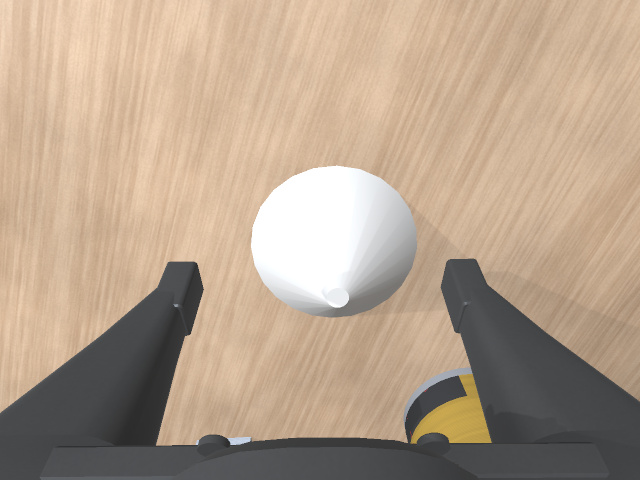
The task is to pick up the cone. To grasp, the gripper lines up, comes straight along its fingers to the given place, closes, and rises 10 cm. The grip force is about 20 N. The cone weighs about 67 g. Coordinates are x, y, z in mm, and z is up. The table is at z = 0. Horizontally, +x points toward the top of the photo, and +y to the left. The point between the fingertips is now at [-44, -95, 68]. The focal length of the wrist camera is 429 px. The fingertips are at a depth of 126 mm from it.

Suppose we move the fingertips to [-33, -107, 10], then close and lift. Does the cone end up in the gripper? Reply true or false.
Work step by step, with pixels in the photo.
Open fingertips: [262, 183] and [437, 181]
Their height above the table: 10 mm
Way in: clear.
The fingers overlap it by 5 mm from their tips.
They only catch its edge, so the first finger pushes it aside.
Answer: false
